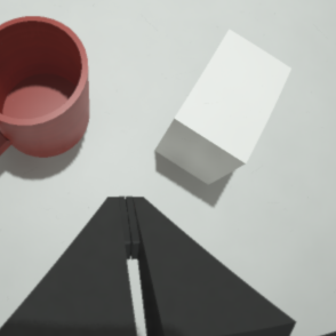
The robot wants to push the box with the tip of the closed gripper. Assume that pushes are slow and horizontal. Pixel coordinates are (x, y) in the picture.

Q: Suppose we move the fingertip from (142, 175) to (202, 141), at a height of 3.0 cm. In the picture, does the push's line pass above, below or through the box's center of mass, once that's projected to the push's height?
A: Below it

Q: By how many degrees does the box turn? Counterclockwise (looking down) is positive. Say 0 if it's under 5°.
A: 11
